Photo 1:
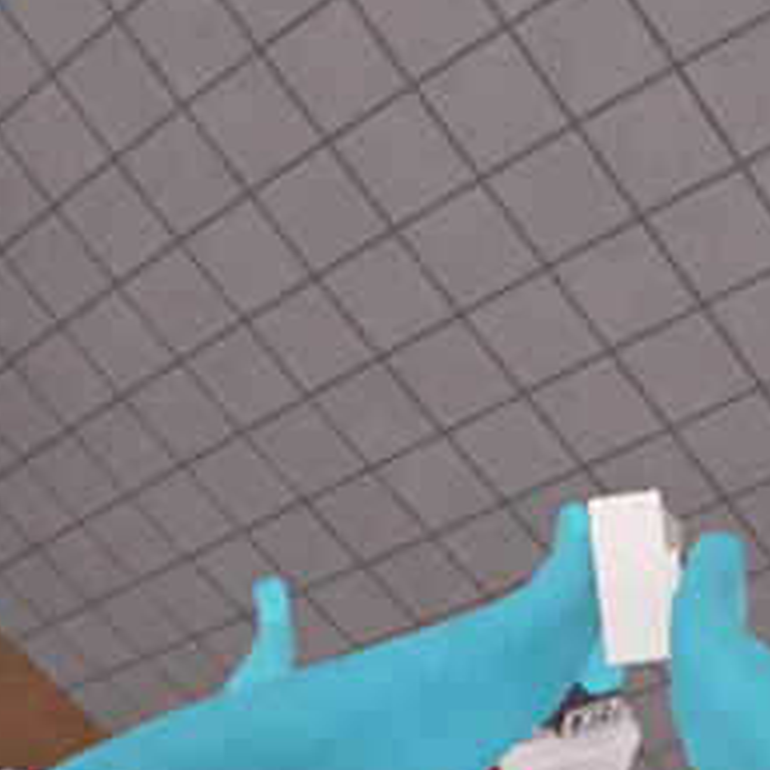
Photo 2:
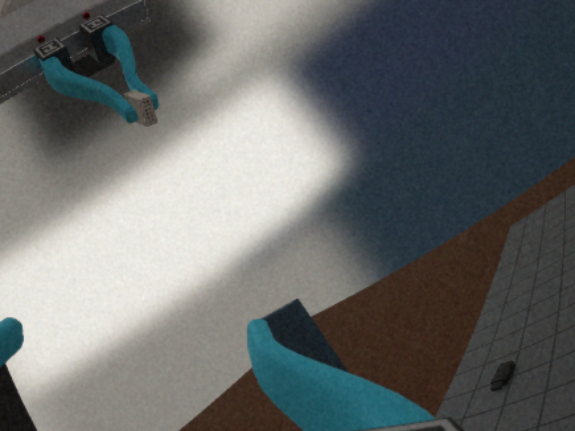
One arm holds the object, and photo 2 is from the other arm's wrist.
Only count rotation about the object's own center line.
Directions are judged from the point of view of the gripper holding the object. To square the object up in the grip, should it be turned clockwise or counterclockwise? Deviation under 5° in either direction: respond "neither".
clockwise
